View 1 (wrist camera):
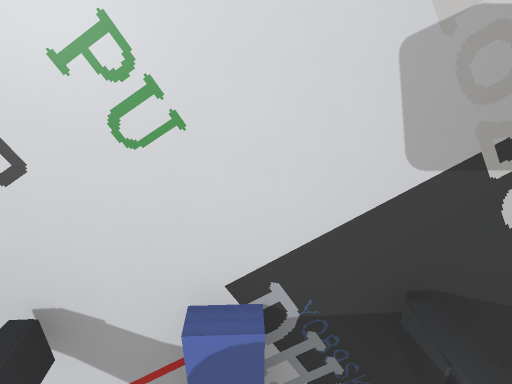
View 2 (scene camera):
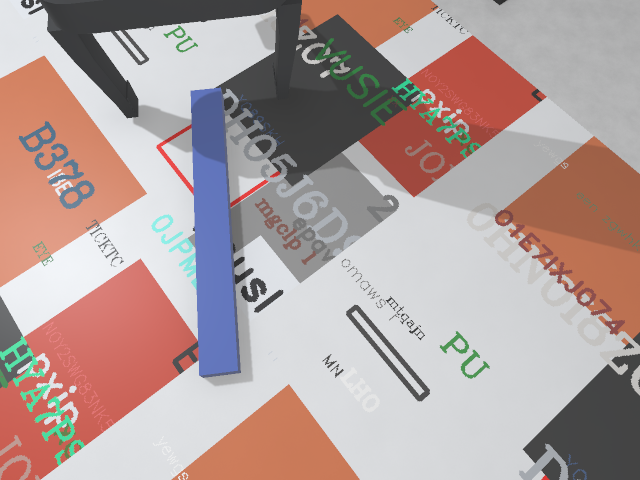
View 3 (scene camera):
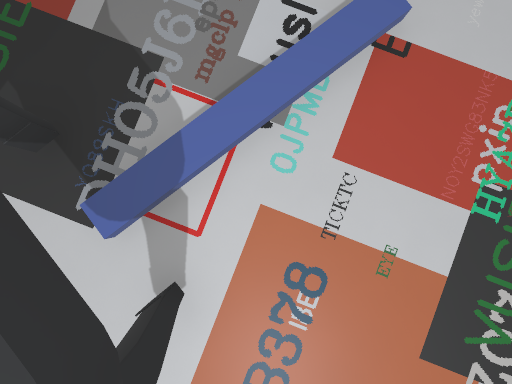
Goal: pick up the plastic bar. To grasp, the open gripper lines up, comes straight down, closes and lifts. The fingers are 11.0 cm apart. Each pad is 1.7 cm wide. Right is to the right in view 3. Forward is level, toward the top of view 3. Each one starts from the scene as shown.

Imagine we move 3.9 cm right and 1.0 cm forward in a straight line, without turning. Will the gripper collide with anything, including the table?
No.

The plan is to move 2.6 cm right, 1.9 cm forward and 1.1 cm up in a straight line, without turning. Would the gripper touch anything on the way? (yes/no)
no

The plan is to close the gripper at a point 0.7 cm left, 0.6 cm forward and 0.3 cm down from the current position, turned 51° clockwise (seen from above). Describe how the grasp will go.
It slips out as the fingers close.

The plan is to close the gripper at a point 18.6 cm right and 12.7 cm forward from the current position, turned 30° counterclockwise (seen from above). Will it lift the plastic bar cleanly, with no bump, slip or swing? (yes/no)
no

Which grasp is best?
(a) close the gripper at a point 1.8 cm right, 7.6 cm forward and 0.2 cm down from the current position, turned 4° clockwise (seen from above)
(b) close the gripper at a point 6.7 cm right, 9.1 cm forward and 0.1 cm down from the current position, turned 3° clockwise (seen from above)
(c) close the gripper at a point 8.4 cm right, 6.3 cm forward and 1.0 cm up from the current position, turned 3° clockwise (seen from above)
(b)

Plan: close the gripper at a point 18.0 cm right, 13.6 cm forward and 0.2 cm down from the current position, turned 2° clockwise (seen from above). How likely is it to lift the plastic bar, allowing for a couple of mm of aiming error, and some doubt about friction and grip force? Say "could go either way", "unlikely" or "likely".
could go either way

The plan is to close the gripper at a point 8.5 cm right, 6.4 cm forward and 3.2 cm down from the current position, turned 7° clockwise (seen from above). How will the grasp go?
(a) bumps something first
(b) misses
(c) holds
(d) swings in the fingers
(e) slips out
a
